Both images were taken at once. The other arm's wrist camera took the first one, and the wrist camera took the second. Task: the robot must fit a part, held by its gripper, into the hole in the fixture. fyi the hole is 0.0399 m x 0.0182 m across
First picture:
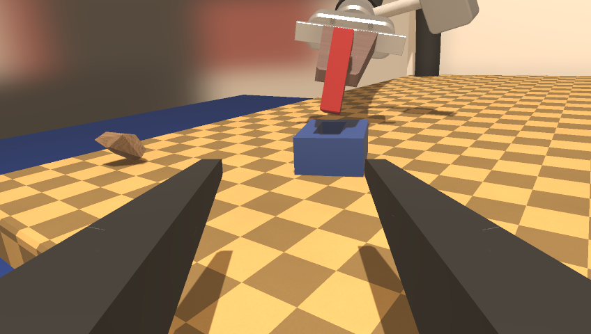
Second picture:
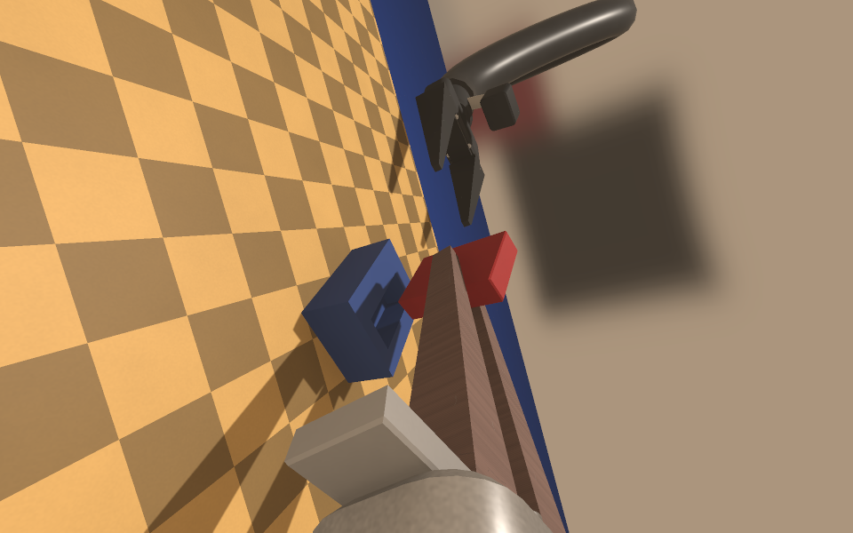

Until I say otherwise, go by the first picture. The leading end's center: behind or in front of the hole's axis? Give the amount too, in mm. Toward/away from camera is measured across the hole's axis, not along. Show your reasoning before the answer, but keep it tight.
The first picture: leading end at [330, 112], hole at [330, 127]
The second picture: leading end at [417, 287], hole at [391, 308]
Let g be the gap along the axis, d the offset away from the first picture's camera, and s the offset to the right in the first picture
s ≈ 0.1 mm
In the first picture it looks 9.6 mm out along the axis: 0.98 g + 0.21 d = 9.6
In the second picture it looks -7.6 mm across the axis (down is positive): 0.65 d - 0.76 s = -7.6
Solving: g = 12.3 mm, d = -11.6 mm
Final answer: in front, 11.6 mm

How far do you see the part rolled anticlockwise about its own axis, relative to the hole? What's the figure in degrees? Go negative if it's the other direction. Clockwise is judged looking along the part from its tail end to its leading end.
5

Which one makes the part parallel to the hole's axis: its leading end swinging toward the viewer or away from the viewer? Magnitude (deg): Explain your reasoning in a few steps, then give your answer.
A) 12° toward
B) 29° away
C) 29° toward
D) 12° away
If it were straight, the part would be seen about 80° from end-on
It's seen about 92° from end-on
Its tail end leans 92 - 80 = 12° away from the viewer, so its leading end points toward the viewer
Final answer: D

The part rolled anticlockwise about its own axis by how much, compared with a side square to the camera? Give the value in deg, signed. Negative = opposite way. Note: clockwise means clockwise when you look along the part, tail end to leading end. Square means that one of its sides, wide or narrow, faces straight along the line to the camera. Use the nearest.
-3

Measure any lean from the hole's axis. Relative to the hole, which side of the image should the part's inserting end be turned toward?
Right

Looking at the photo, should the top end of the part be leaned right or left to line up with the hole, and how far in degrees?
Left, 11°

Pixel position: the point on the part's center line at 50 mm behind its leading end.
[344, 35]

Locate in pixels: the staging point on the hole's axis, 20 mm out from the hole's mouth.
[330, 98]

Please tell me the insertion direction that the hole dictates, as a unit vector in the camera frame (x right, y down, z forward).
[0.05, 0.95, 0.30]

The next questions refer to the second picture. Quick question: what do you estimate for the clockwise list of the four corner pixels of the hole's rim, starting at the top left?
[395, 272], [408, 299], [387, 349], [370, 319]

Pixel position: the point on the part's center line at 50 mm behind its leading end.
[504, 263]

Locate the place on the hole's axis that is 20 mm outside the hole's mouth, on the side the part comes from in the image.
[427, 300]

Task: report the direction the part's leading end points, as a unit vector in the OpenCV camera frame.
[-0.76, 0.24, 0.60]

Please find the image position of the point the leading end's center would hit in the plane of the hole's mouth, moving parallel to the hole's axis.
[396, 292]

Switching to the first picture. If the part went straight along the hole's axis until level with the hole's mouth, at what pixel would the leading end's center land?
[330, 130]
